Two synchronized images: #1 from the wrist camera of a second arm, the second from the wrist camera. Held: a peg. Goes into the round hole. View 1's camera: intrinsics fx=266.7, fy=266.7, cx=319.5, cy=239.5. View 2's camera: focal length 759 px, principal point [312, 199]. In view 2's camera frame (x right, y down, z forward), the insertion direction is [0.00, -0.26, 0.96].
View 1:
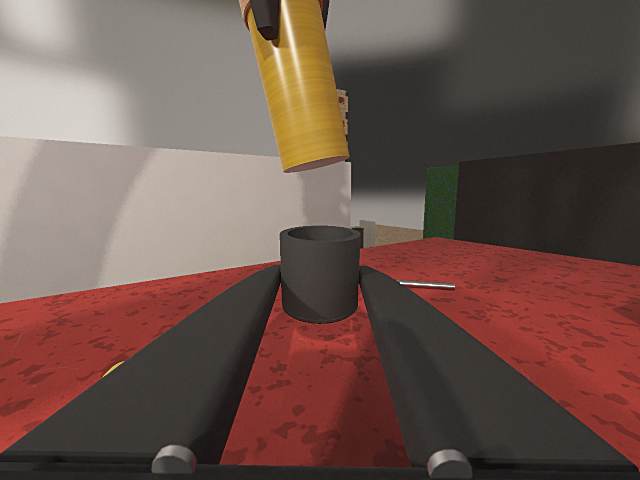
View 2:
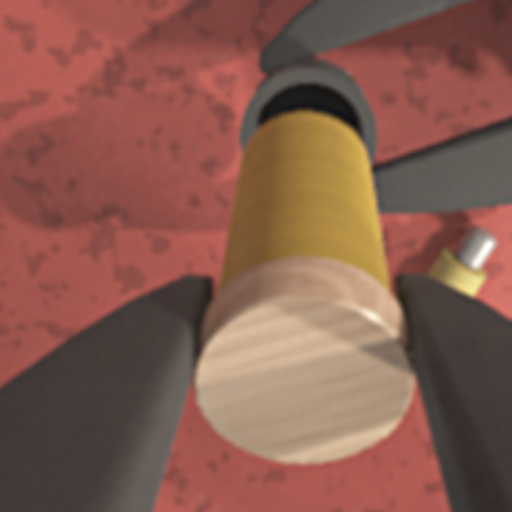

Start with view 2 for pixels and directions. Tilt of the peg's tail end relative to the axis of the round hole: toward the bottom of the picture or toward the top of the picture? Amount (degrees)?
13° down

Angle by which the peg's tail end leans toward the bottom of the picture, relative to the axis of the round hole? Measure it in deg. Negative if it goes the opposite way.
13

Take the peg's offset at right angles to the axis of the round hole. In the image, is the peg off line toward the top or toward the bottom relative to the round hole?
Toward the bottom

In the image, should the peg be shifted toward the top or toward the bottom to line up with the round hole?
Toward the top

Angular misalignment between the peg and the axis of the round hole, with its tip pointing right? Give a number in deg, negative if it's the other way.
0

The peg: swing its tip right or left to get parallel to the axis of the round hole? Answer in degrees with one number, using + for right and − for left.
0

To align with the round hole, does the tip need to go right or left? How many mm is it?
0.9 mm right

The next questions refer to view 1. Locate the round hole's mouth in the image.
[320, 232]

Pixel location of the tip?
[316, 164]

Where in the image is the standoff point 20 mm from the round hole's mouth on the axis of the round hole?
[320, 187]

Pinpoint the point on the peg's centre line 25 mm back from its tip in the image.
[303, 103]

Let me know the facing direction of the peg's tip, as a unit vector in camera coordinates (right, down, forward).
[0.22, 0.96, 0.16]

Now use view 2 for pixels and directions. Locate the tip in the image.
[304, 172]

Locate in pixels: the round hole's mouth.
[308, 138]

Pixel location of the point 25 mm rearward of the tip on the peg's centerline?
[304, 231]

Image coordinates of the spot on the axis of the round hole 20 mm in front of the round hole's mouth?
[308, 154]

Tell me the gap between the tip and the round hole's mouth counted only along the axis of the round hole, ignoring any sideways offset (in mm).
29.4

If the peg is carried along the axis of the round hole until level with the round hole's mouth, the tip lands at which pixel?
[305, 146]

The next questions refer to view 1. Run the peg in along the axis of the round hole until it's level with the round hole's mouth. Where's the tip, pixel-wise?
[316, 232]
